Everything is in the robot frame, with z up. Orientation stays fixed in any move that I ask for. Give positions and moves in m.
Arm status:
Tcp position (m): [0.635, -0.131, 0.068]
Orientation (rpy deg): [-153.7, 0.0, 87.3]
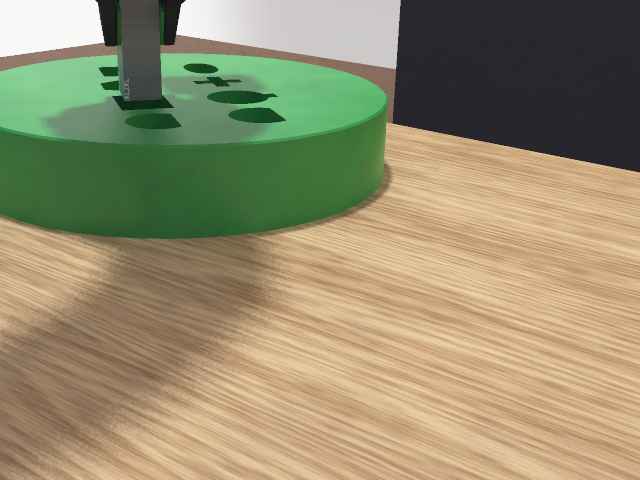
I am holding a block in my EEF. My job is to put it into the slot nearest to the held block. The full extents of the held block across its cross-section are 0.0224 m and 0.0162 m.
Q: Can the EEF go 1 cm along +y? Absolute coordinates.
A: [0.635, -0.121, 0.068]
